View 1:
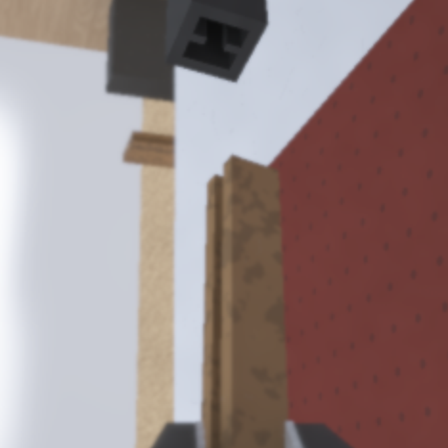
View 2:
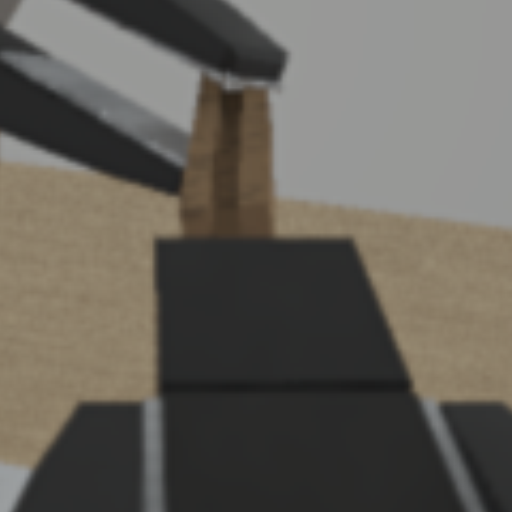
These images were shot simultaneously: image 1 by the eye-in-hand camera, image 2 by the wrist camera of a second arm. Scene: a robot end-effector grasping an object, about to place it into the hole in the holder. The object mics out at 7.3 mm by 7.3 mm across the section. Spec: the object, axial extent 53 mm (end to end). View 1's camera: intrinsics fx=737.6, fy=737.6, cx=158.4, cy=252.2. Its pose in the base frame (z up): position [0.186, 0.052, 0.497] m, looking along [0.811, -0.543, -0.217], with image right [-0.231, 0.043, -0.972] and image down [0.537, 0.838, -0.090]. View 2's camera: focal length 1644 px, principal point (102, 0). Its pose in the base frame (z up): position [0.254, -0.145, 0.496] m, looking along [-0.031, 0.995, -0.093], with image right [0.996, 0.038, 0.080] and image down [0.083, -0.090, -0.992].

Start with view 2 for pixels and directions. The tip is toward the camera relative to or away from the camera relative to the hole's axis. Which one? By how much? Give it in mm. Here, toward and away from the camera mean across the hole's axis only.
Away, 3.5 mm
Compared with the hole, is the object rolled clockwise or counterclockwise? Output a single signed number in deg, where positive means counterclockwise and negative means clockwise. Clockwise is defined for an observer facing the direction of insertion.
-6
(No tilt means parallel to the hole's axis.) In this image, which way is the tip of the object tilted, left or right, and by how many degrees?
Left, 4 degrees
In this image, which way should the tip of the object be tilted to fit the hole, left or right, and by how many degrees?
Right, 4 degrees
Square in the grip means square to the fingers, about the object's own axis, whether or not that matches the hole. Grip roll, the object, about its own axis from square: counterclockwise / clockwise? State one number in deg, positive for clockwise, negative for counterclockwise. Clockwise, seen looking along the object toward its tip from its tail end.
26
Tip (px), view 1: (242, 176)
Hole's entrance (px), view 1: (215, 44)
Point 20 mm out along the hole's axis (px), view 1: (217, 133)
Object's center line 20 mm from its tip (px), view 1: (243, 303)
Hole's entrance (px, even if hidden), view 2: (252, 330)
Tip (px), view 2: (228, 249)
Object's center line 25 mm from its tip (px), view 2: (232, 165)
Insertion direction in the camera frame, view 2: [-0.02, 0.17, -0.98]
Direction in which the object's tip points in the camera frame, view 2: [-0.09, 0.17, -0.98]
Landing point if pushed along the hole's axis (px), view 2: (251, 382)
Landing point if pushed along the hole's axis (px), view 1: (236, 49)
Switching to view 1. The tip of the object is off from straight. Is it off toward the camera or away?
toward
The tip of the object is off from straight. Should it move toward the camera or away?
away
